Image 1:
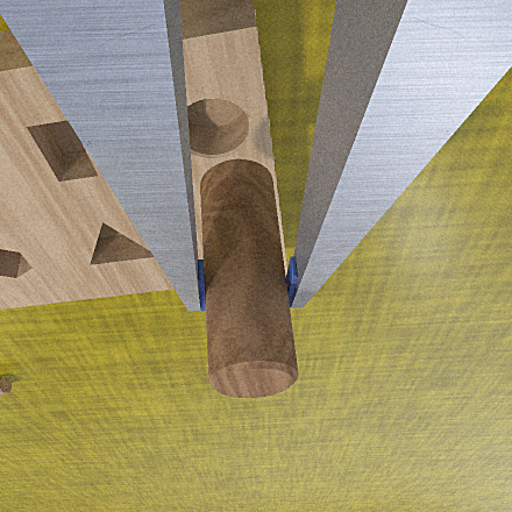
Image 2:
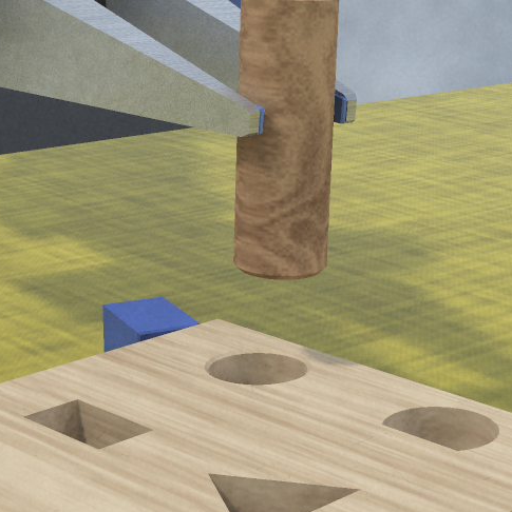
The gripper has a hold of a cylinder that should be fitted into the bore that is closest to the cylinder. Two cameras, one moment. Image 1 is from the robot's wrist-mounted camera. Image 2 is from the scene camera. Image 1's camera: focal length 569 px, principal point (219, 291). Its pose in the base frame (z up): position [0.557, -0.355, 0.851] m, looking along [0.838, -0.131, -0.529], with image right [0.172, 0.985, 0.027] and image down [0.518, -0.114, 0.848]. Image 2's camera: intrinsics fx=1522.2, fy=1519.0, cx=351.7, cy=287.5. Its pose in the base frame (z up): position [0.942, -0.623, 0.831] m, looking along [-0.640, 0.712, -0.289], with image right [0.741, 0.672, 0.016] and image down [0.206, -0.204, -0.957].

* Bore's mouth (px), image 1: (212, 129)
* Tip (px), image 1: (236, 181)
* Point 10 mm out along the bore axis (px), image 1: (213, 151)
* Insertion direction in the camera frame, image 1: [-0.03, -0.85, 0.53]
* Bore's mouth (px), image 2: (258, 366)
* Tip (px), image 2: (279, 267)
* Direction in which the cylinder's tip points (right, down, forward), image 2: [-0.05, 0.96, 0.29]
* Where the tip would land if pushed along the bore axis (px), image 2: (279, 360)
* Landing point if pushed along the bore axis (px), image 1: (233, 128)
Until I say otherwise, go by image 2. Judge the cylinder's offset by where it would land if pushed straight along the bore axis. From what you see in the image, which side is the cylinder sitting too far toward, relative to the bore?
The right
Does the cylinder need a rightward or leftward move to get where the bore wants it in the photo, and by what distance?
Leftward, 5.3 mm
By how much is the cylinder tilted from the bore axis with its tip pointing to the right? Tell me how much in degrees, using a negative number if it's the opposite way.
-2
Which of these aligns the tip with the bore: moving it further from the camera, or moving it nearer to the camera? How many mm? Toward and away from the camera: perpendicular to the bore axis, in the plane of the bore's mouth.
4.3 mm nearer
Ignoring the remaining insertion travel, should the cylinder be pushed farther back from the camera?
No.
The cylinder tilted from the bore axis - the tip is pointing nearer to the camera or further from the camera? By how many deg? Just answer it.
0°
